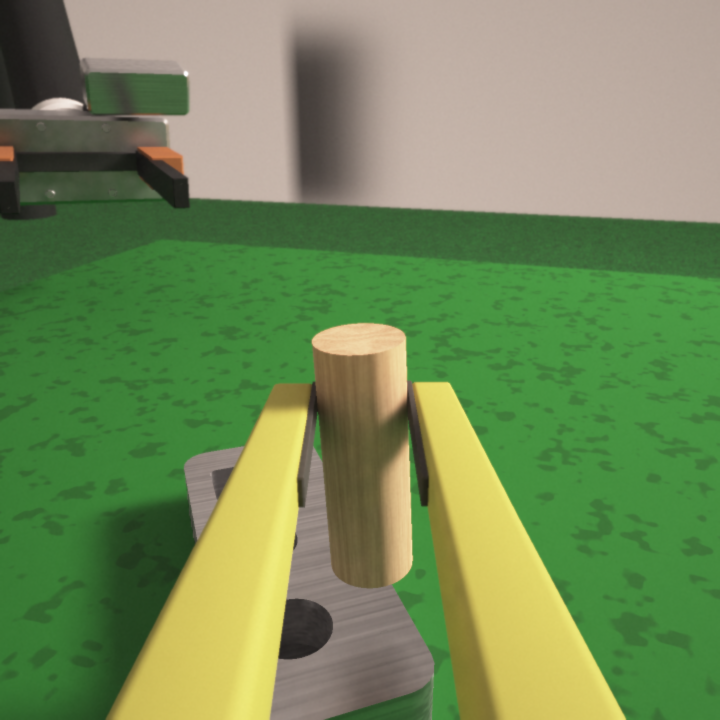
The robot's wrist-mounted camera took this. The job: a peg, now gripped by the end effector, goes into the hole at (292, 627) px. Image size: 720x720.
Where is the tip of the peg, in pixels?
[371, 560]
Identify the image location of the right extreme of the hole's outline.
[333, 625]
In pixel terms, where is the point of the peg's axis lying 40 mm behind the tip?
[360, 374]
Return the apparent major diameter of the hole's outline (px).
82 px
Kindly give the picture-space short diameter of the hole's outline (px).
60 px
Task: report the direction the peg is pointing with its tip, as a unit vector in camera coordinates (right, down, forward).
[0.05, 0.93, 0.36]
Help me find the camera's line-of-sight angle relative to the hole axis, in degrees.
47°
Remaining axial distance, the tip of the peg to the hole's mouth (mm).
17.0 mm
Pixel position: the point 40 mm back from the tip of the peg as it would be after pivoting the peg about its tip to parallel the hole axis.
[371, 375]
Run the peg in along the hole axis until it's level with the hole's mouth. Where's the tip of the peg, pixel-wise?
[371, 627]
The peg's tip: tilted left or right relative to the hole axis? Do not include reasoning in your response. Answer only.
Right
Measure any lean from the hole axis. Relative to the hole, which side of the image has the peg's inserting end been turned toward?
Right
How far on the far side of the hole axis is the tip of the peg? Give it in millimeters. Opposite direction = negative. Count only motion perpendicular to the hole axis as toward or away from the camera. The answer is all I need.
-1.1
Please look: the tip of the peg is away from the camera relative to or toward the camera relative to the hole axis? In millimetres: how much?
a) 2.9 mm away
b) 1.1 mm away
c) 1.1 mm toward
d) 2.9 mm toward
c
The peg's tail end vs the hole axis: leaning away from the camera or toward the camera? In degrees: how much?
0°
